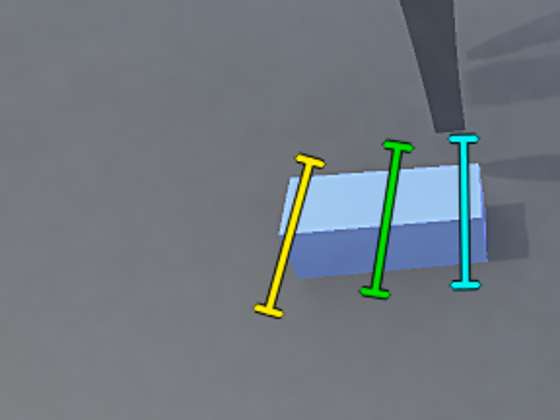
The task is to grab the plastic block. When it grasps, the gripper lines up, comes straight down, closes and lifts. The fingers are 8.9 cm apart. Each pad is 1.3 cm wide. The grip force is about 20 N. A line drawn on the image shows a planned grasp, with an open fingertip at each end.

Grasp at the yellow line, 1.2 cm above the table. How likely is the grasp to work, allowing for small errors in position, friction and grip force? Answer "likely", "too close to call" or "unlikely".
likely
